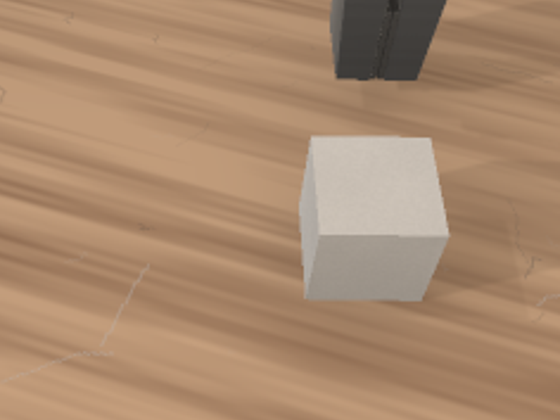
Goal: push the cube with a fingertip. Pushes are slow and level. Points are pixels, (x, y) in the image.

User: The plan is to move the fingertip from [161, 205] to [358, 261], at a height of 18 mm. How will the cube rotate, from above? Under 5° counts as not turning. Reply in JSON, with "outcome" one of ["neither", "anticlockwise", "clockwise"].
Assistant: {"outcome": "anticlockwise"}
